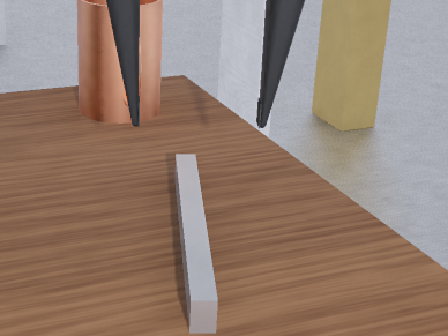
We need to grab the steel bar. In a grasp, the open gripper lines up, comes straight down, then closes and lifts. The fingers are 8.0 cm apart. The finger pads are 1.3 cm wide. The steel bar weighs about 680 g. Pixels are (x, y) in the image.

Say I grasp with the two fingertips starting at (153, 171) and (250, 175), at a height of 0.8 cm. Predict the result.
It swings in the fingers, since they grip too far from its center of mass.
